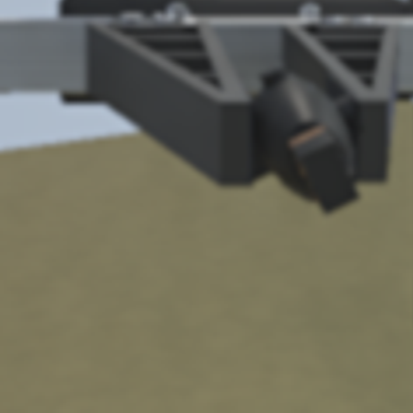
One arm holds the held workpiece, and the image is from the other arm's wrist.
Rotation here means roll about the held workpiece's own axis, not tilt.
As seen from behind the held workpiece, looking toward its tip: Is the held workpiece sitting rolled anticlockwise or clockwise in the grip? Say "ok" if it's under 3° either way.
clockwise
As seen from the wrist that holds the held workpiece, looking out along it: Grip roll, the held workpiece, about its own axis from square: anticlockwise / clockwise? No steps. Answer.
clockwise
